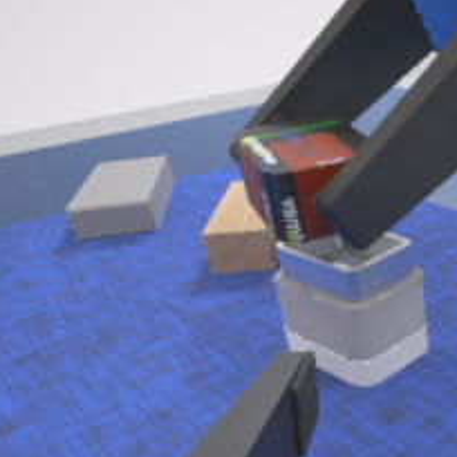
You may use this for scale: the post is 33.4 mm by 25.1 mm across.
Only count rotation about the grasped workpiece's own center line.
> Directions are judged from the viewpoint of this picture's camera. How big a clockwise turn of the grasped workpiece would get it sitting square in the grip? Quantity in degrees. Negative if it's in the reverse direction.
-11
